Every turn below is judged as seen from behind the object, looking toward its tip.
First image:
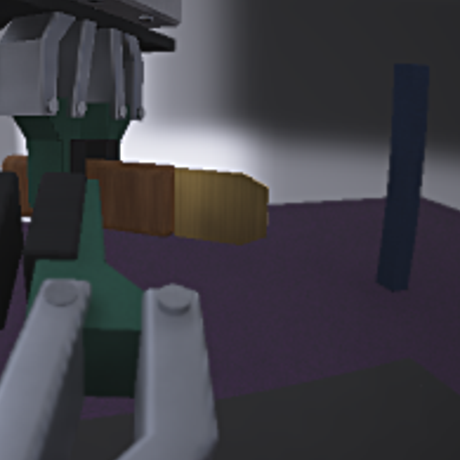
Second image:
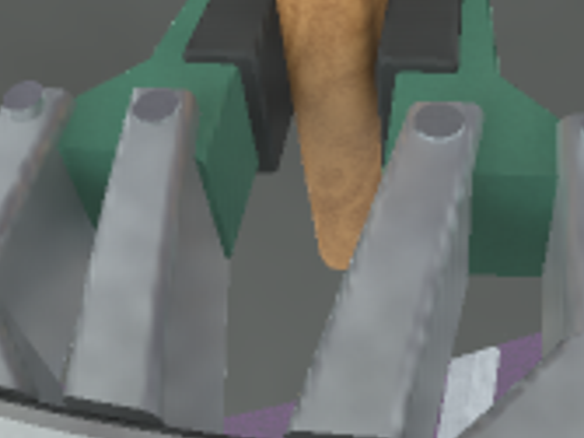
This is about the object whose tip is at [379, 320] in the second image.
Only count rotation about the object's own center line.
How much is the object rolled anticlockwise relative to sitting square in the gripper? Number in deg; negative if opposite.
-6.4
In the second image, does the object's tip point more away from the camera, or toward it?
Away
